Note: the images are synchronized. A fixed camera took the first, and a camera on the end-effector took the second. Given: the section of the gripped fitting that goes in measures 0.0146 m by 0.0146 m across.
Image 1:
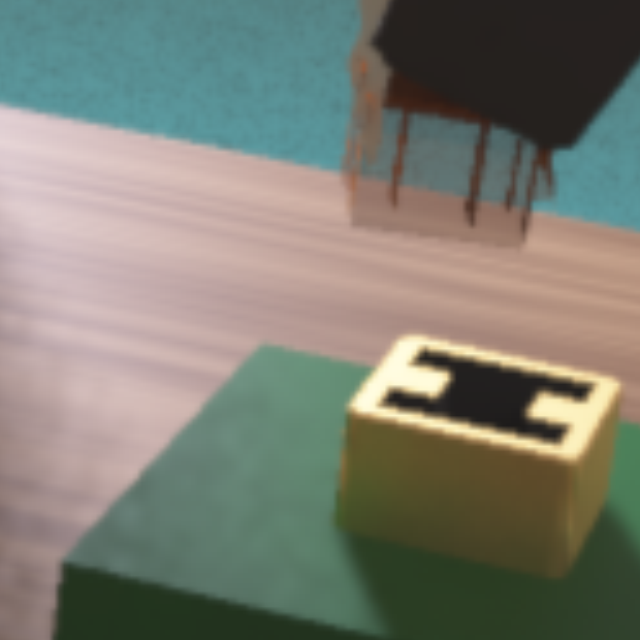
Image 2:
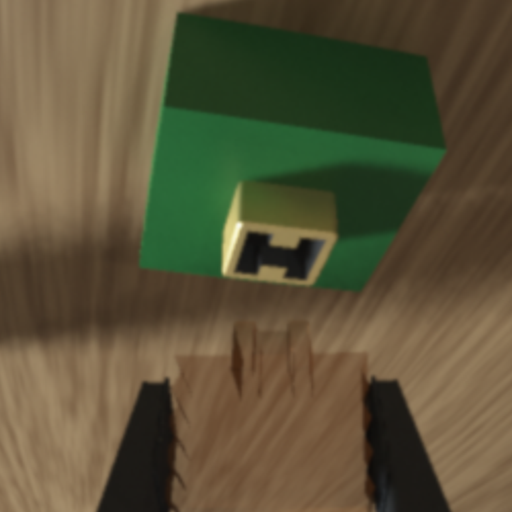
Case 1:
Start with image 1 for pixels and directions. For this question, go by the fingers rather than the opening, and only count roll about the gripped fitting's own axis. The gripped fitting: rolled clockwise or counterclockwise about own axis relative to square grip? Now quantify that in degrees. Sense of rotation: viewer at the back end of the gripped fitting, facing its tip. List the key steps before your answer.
Across its tip, its midline runs from (349, 202) to (511, 224)
Square in the fingers, that would run from (349, 200) to (511, 226)
So it's rolled about 6° counterclockwise
Final answer: counterclockwise, 6°

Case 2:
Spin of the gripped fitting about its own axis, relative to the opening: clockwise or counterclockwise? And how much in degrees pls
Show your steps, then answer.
Across its tip, its midline runs from (349, 202) to (511, 224)
Matched to the opening, that would run from (351, 195) to (509, 231)
So it's rolled about 18° counterclockwise
Final answer: counterclockwise, 18°

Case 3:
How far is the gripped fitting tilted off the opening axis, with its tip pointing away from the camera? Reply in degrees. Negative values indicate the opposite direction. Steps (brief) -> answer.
If it were straight, the gripped fitting would be seen about 72° from end-on
It's seen about 74° from end-on
Its back end leans 74 - 72 = 2° away from the camera, so its tip points toward the camera
Final answer: -2

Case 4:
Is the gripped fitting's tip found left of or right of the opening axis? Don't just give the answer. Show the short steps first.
Tip at (430, 213), opening at (488, 394)
Gap along the axis ≈ 15.1 mm
Pushed straight in, it lands at (408, 379)
Its miss has a component of 81.7 px left
Scale that way ≈ 11.77 px/mm
Offset = 81.7 / 11.77 = 6.9 mm
Final answer: left
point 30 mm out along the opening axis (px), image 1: (535, 57)
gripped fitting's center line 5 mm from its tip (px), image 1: (439, 156)
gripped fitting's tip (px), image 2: (274, 338)
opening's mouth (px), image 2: (278, 257)
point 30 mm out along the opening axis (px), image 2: (280, 393)
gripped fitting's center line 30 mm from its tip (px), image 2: (271, 480)
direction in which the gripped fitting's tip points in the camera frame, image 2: [-0.02, -0.74, 0.67]
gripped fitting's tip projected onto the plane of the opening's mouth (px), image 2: (273, 274)

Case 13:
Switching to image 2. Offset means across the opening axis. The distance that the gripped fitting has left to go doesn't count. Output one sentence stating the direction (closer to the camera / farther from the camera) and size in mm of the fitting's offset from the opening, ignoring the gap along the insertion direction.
The fitting is 6.9 mm farther from the camera.

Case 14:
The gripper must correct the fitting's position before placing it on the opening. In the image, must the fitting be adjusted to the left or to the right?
To the right

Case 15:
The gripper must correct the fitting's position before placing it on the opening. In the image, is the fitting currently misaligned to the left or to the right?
To the left
